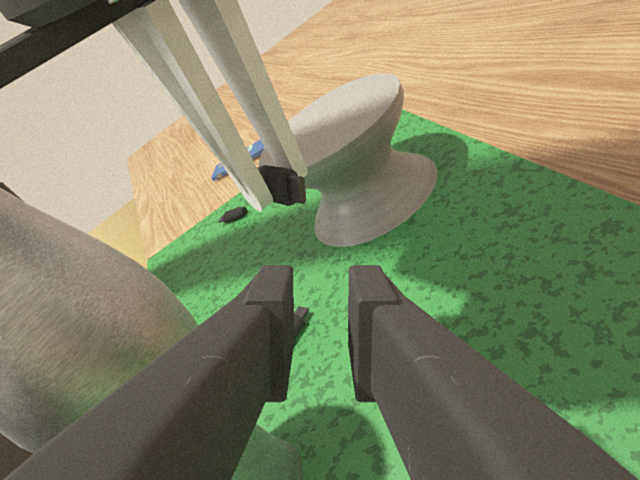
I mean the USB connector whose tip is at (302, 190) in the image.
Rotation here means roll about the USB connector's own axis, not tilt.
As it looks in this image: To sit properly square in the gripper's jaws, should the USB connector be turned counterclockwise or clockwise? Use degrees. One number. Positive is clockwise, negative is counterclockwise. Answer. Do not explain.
-27
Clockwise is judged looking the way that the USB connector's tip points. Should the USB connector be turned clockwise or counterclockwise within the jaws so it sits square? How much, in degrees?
27° clockwise
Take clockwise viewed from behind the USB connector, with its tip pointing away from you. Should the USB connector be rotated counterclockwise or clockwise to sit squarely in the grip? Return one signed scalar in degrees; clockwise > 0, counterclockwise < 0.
27
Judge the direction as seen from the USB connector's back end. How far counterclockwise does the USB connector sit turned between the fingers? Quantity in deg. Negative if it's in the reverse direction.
27
